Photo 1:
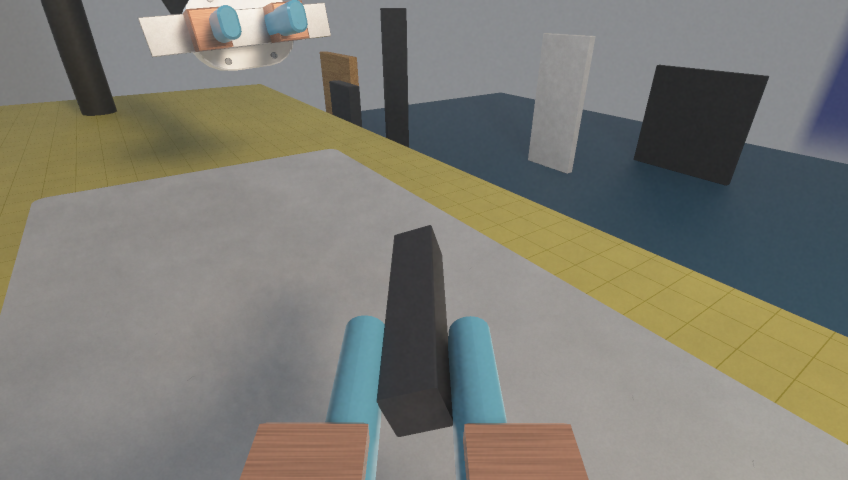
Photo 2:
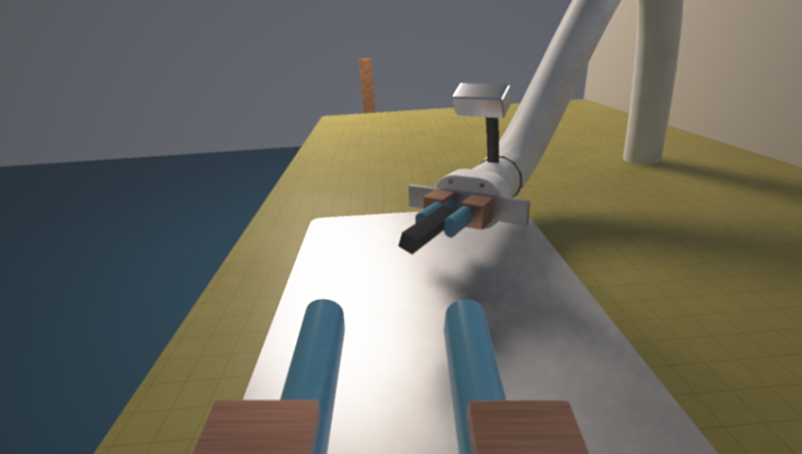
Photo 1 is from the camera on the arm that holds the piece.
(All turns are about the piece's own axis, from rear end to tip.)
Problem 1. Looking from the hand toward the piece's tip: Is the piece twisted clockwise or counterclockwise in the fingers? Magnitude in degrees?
19° counterclockwise
